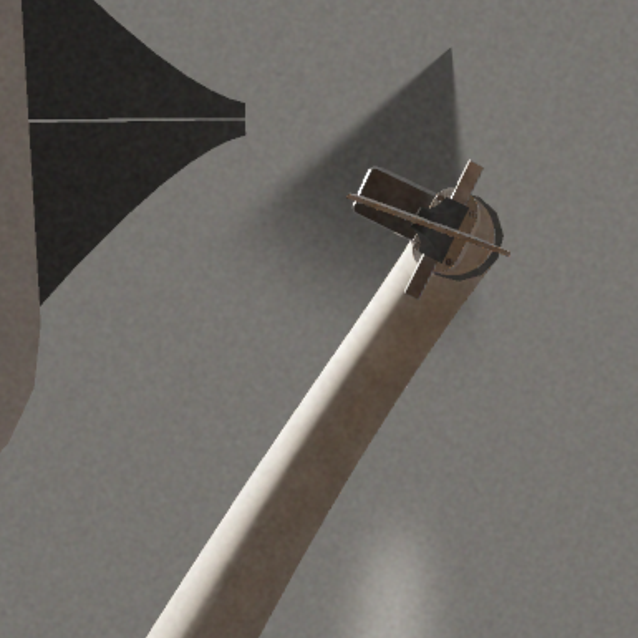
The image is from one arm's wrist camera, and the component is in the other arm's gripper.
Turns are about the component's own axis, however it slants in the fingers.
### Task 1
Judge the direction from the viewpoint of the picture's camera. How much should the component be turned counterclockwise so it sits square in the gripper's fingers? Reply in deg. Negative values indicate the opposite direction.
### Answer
-7
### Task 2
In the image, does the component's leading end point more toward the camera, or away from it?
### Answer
toward
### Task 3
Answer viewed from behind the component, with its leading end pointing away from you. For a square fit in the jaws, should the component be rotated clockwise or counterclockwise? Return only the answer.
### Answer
counterclockwise
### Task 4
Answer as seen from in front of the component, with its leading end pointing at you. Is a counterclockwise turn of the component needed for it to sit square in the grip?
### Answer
no
